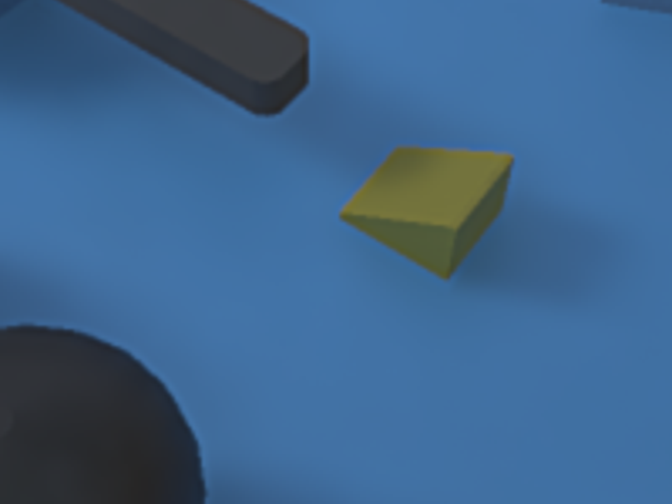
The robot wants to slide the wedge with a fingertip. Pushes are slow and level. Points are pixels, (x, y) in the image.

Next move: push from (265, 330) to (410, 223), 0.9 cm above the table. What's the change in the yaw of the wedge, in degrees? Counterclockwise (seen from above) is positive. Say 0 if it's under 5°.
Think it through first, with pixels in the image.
In the image, it goes mostly right.
The center of mass is at (437, 204).
The push's line passes through the center of mass.
Pushing right, through the center of mass, slides it with almost no turn.
Answer: 0
